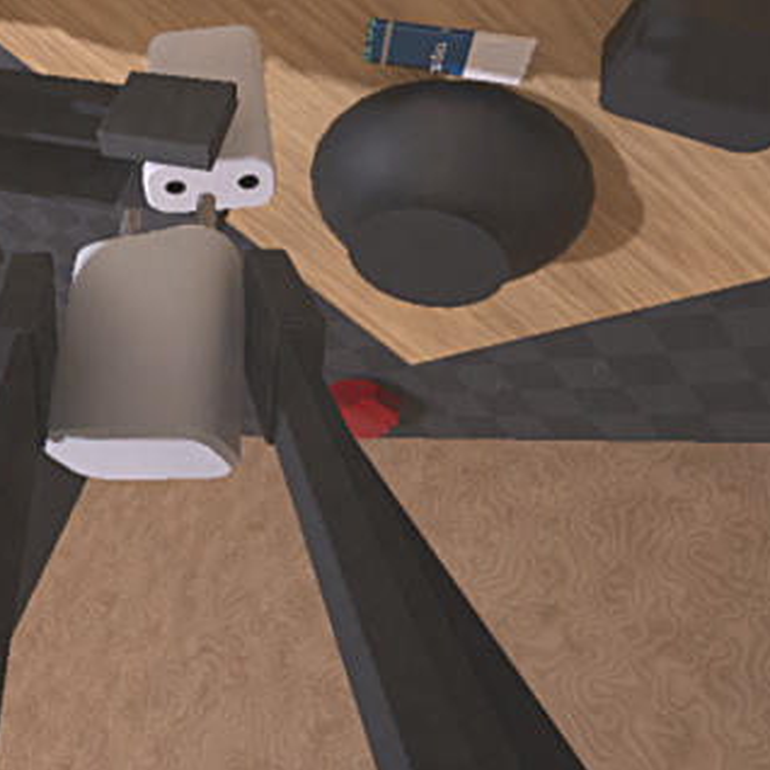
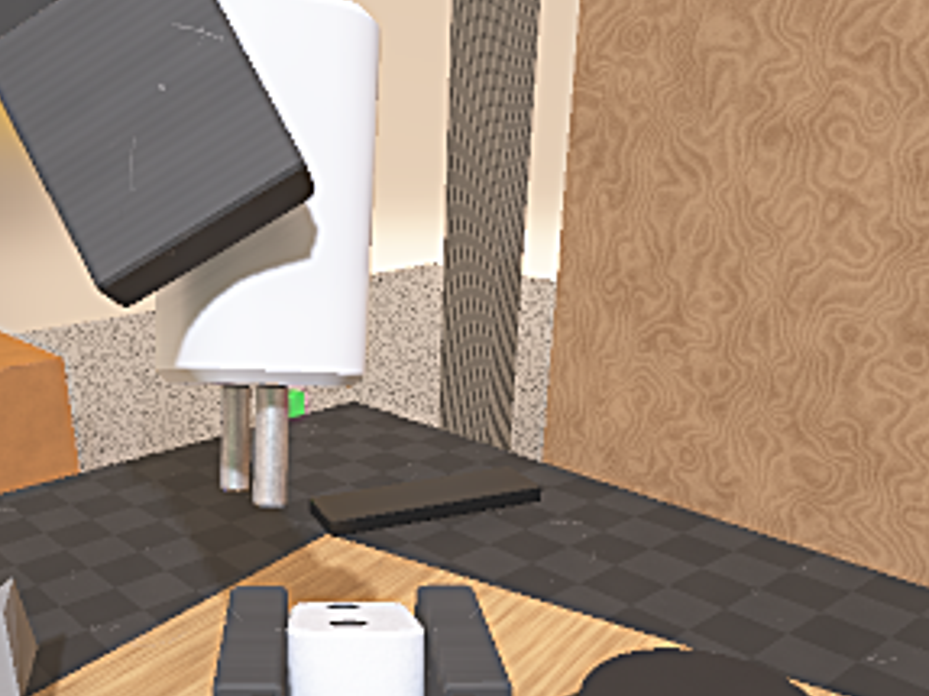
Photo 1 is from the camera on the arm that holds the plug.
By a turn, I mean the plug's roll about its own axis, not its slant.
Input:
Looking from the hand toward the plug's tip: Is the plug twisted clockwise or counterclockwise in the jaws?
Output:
Counterclockwise
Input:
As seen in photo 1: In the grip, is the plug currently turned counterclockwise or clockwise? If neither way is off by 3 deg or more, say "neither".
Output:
Counterclockwise
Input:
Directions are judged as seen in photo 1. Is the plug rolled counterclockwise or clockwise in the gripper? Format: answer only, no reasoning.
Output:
Counterclockwise
